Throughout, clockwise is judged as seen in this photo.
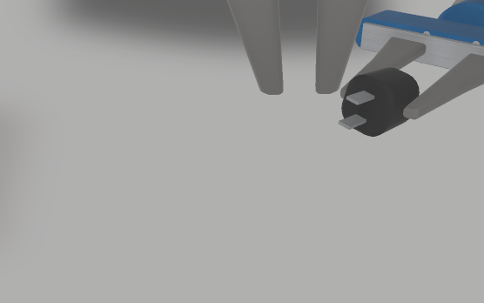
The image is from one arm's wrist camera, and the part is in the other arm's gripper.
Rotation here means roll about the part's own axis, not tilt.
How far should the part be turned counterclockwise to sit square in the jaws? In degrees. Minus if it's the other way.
9
